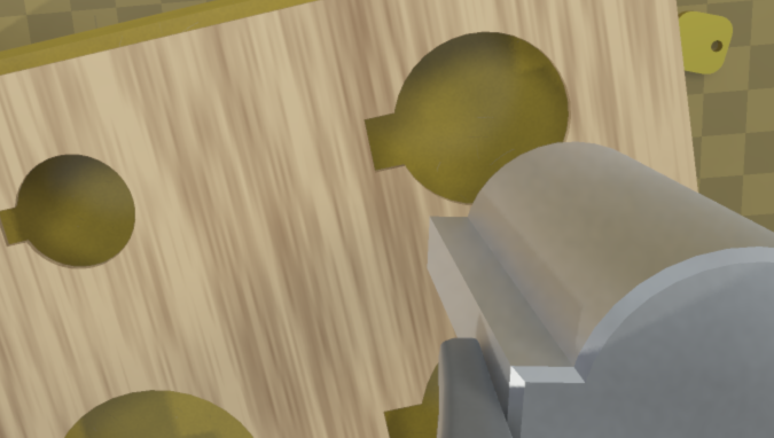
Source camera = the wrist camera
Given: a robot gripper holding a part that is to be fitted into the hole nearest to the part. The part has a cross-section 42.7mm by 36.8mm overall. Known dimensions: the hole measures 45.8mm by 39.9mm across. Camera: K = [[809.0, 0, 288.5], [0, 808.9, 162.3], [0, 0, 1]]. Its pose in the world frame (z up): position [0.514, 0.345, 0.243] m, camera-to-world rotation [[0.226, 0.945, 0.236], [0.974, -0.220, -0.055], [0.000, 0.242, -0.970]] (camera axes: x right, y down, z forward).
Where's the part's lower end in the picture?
(564, 242)

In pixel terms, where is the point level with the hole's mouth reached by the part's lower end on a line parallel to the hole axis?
(502, 178)

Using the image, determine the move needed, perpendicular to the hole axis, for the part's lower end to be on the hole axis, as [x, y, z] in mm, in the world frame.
[-14.4, -2.3, 0.0]

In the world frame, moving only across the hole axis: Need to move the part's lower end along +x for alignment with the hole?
no

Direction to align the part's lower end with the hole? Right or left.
left

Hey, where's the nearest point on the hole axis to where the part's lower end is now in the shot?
(539, 168)

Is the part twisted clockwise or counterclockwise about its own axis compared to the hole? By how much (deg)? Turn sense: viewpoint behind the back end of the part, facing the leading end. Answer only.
clockwise, 13.6°

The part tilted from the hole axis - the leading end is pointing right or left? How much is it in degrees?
right, 1.1°

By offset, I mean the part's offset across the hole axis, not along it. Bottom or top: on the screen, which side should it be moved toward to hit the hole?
top

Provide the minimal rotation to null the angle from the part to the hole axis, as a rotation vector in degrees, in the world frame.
[-1, 2, 0]

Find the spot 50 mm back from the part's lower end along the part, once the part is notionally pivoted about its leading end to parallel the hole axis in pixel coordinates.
(705, 385)

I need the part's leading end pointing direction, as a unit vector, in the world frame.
[0.03, 0.01, -1.00]

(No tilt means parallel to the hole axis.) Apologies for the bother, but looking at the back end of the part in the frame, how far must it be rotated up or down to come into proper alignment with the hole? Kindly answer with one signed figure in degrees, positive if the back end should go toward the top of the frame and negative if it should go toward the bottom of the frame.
-1.7°

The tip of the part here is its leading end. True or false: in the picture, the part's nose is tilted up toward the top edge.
False
